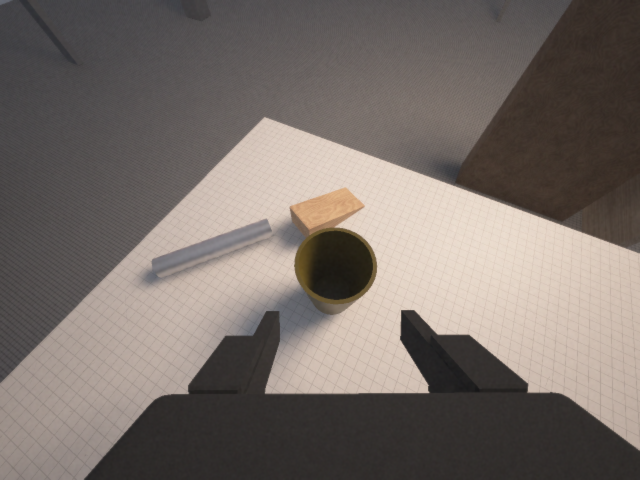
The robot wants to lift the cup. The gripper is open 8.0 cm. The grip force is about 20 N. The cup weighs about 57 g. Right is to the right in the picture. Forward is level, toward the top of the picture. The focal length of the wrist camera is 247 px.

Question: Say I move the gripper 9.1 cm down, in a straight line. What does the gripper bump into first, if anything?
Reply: Nothing

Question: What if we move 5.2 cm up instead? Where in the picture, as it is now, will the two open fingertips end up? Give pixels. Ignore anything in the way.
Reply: (264, 306) and (431, 305)

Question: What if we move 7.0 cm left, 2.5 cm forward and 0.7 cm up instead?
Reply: (180, 286) and (296, 285)
